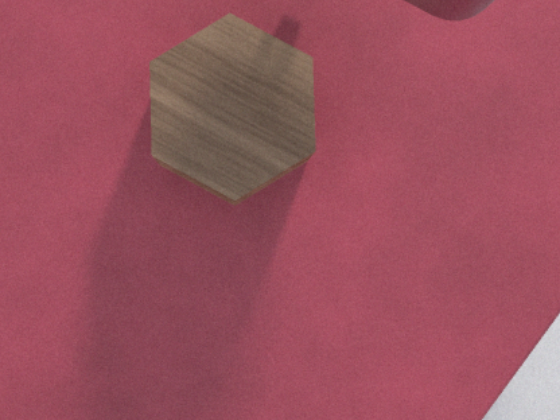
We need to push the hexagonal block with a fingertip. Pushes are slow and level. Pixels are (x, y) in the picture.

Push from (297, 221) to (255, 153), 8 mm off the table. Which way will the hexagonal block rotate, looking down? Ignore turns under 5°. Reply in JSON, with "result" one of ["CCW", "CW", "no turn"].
{"result": "no turn"}
